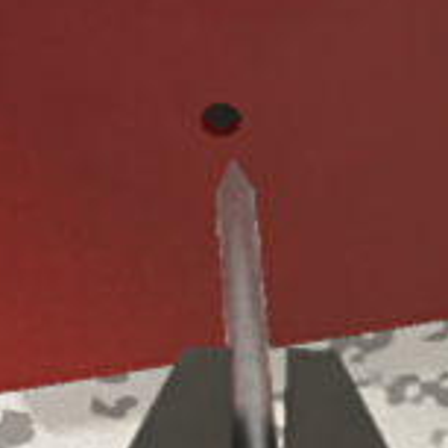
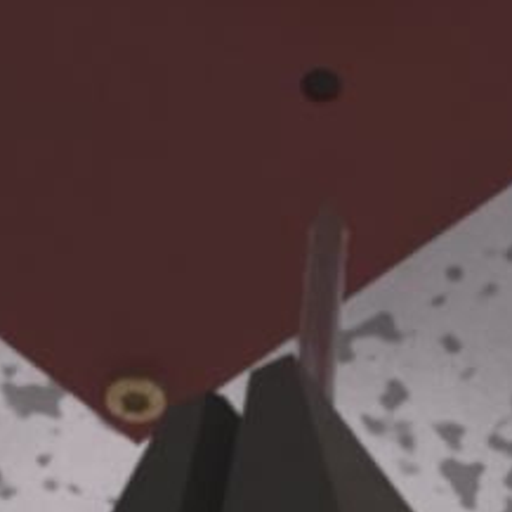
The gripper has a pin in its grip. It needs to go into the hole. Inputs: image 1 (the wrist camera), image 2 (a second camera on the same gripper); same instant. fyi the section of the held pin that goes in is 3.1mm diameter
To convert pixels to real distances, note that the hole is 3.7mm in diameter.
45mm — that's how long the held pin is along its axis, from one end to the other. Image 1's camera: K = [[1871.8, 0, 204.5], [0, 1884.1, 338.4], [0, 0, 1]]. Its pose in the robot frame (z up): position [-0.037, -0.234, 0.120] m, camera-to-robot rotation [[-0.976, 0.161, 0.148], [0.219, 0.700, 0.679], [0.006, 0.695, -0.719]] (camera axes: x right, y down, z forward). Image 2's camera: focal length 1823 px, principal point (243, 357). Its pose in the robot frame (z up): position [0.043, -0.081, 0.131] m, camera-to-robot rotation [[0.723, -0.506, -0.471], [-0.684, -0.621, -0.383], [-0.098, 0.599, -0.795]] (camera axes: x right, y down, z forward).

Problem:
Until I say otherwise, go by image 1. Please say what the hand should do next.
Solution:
Tilt the pin's tail end 3° left, pivoting on its tip. Shift the pin 0.10 cm left and 0.38 cm away from the camera. Then guide it straight in.
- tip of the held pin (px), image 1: (232, 162)
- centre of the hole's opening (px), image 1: (221, 120)
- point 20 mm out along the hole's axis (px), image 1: (220, 256)
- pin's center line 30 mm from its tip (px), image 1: (252, 404)
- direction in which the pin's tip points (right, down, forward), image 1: [-0.04, -0.64, 0.77]
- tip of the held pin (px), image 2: (331, 199)
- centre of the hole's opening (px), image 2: (321, 85)
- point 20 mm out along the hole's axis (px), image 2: (318, 217)
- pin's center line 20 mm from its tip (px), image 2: (318, 354)
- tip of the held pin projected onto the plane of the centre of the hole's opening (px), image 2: (332, 121)
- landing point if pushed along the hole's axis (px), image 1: (232, 83)
